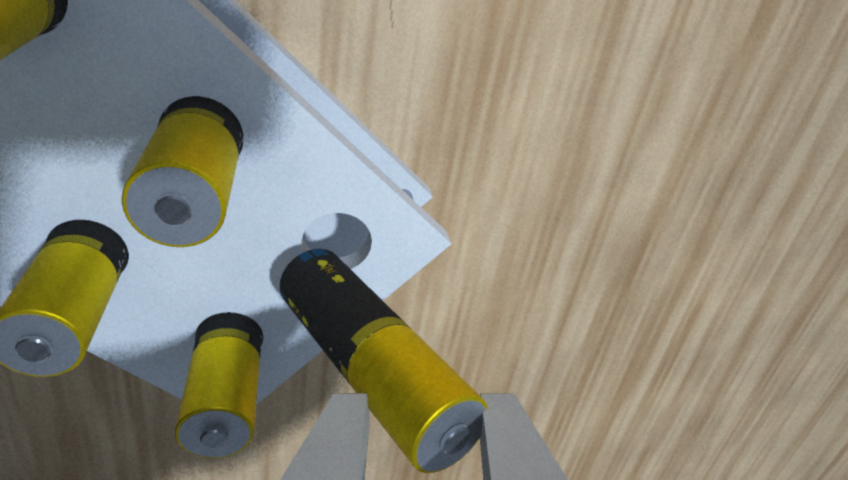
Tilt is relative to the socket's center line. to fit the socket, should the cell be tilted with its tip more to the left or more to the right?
right
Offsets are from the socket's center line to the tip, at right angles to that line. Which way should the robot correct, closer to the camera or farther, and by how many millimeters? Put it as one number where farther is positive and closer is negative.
-5.0 mm
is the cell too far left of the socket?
yes
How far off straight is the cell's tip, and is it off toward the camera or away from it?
2°, away from the camera
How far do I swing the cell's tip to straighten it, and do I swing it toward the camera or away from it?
2°, toward the camera
